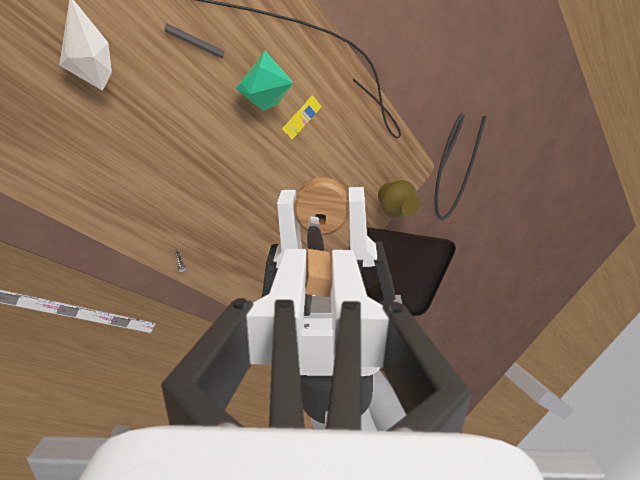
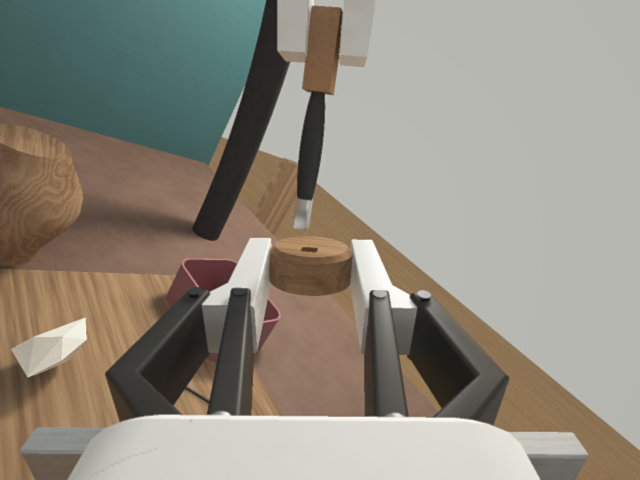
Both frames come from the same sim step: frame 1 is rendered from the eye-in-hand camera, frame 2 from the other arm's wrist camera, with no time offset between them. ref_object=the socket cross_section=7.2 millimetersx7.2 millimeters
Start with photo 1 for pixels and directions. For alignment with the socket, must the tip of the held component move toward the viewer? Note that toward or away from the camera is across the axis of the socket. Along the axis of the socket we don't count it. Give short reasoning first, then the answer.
Photo 1: tip at [313, 221], socket at [320, 219]
Photo 2: tip at [300, 228], socket at [309, 249]
Let g be the gap along the axis, d the offset away from photo 1's camera, and s the offset to the right in photo 1
s ≈ -4.4 mm
In photo 1 it looks 1.7 mm out along the axis: 0.34 g + 0.94 d + 0.03 s = 1.7
In photo 2 it looks 8.7 mm out along the axis: 0.96 g - 0.29 d - 0.06 s = 8.7
Solving: g = 8.5 mm, d = -1.1 mm
Answer: No
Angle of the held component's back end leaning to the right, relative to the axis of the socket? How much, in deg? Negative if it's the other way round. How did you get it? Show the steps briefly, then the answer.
Tip at [313, 221]
50 mm back along its center line: [316, 254]
If it were straight, that would be at [307, 254]
The difference has a component of 8.7 px to the right
At about 1.95 px/mm, that's 8.7 / 1.95 = 4.5 mm
Its back end leans asin(4.5 / 50) = 5° that way, so its tip points to the left
Answer: 5
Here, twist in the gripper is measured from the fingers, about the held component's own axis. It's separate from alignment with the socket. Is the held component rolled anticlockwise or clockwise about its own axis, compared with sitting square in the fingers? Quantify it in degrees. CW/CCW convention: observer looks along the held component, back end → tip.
9° clockwise
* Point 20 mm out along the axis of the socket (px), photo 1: [319, 230]
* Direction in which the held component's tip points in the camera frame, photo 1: [-0.04, -0.40, 0.92]
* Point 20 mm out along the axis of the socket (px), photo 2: [311, 203]
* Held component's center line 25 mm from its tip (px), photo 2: [308, 170]
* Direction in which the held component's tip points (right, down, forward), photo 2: [-0.14, 0.95, 0.28]
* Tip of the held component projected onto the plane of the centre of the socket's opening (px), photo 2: [299, 247]
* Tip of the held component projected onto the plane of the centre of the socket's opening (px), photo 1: [314, 216]
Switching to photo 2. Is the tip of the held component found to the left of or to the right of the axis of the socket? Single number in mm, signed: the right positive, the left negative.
-4.1
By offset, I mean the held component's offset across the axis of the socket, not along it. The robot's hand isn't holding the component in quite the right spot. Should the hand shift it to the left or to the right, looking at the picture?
It should shift it to the right.
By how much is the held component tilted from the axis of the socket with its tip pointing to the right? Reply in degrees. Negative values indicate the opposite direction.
-5
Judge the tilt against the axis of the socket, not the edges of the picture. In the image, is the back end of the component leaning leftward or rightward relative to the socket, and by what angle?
Rightward, 5°
